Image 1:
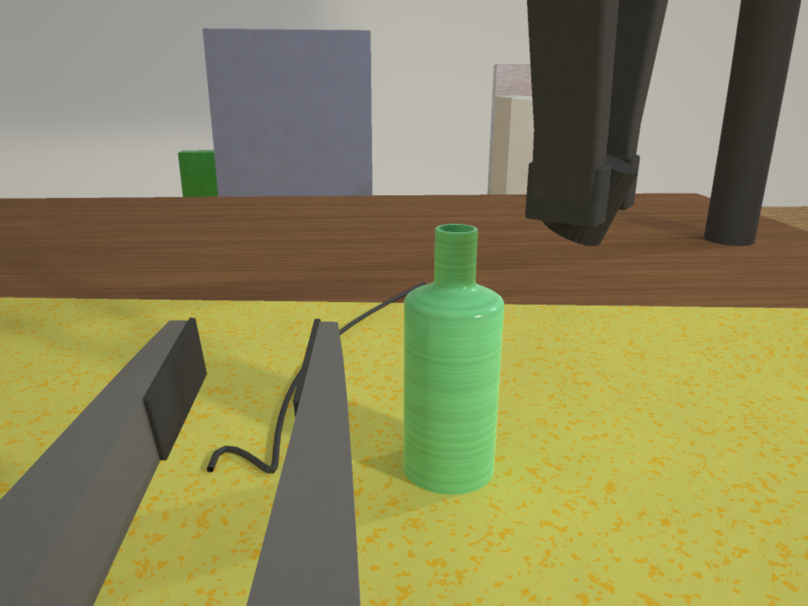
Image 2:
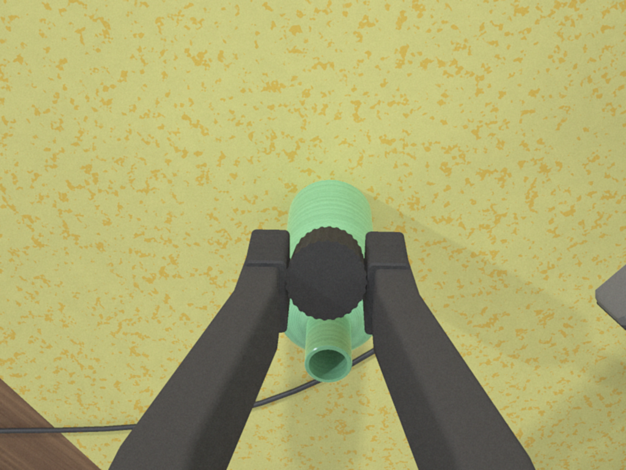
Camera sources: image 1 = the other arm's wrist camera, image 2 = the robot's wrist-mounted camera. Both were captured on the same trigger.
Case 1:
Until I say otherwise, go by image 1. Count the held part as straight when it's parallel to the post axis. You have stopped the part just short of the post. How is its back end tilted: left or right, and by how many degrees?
Right, 19°
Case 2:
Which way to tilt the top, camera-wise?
Away from the camera.
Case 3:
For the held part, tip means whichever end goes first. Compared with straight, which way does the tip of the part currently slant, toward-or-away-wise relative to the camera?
Away from the camera
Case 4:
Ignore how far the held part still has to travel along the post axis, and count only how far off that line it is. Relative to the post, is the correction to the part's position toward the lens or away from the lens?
Away from the lens
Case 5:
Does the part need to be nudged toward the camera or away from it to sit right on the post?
Away from it
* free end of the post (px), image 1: (456, 228)
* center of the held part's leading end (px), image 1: (571, 230)
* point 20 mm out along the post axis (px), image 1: (458, 171)
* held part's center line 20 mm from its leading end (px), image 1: (599, 172)
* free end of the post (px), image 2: (328, 364)
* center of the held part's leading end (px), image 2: (328, 261)
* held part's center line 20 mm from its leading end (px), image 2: (326, 277)
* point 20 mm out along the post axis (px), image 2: (327, 410)
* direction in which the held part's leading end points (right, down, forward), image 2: [0.04, -0.15, 0.99]
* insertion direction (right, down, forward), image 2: [0.03, -0.49, 0.87]
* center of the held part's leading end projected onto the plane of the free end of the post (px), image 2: (328, 252)
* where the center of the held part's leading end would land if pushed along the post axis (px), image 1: (569, 245)
